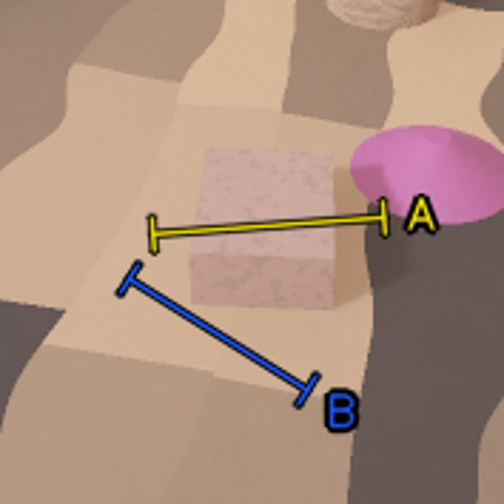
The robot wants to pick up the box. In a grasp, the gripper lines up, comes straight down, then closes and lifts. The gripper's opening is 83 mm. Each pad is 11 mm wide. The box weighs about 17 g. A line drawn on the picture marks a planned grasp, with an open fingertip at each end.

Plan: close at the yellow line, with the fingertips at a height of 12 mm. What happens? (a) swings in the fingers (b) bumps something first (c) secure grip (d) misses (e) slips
c
